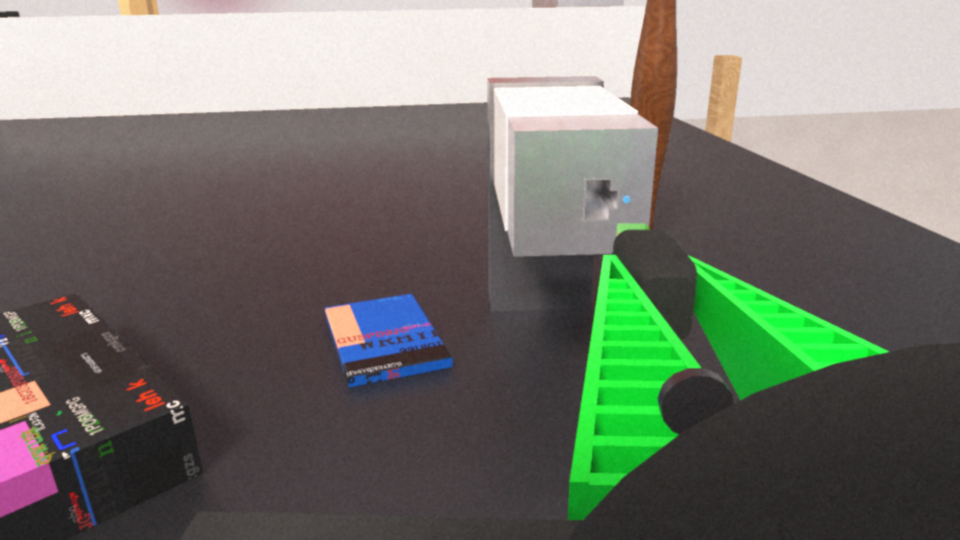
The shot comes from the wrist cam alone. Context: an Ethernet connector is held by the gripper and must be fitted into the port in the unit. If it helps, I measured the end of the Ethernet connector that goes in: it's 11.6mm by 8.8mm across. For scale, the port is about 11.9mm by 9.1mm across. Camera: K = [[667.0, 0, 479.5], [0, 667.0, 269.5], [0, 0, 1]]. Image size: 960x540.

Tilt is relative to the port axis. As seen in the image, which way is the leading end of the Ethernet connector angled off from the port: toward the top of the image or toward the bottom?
bottom
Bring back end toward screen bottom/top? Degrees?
Toward screen bottom, 4°
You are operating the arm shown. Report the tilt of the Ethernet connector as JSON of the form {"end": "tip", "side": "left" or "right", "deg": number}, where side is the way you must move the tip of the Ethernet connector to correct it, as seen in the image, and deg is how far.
{"end": "tip", "side": "left", "deg": 5}
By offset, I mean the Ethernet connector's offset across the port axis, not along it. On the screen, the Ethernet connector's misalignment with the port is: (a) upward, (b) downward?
(b) downward
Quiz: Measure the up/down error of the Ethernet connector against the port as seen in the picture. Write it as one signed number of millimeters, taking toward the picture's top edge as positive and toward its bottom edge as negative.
-1 mm
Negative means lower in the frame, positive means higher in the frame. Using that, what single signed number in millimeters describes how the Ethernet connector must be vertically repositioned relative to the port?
+1 mm
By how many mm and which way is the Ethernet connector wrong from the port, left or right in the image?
1 mm right
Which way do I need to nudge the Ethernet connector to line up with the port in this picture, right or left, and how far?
Left, 1 mm
